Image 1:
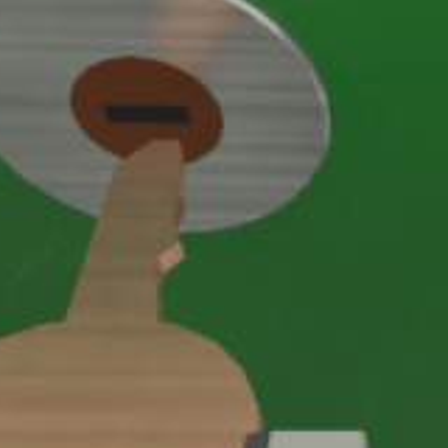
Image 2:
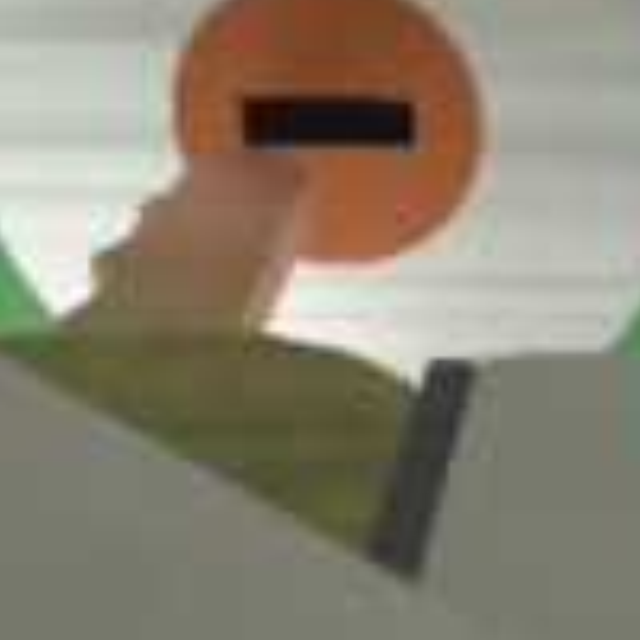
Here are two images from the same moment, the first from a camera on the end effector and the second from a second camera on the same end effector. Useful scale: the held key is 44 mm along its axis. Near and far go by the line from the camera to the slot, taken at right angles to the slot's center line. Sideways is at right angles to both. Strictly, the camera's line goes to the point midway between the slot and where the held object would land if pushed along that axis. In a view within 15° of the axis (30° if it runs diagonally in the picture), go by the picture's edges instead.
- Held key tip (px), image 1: (168,147)
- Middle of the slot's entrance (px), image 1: (147,114)
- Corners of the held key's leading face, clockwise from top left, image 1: (153,139), (178,139), (183,155), (158,155)
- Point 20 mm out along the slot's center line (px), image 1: (91,293)
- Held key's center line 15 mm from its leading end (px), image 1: (128,285)
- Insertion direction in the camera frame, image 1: [-0.01, -0.74, 0.68]
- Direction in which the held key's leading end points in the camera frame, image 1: [-0.01, -0.74, 0.68]
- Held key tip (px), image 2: (241,168)
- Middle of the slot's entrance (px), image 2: (328,121)
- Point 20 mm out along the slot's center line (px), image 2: (233,311)
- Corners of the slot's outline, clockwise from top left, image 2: (237,95), (413,97), (417,147), (242,145)
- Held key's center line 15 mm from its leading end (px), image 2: (159,316)
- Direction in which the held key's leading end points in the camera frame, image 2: [-0.02, -0.48, 0.88]
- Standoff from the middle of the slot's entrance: 0.0045 m
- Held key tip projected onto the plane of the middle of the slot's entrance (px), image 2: (262,130)
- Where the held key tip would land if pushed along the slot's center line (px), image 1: (178,111)

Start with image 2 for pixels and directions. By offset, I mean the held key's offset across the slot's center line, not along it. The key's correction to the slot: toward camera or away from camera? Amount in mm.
Toward camera, 1.8 mm.

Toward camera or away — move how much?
1.8 mm toward the camera.

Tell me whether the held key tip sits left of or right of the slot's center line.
Left

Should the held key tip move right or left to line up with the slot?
Right

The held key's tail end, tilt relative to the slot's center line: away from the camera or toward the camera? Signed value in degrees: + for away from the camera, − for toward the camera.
0

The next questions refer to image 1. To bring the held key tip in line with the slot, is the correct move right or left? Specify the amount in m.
Left, 0.0024 m
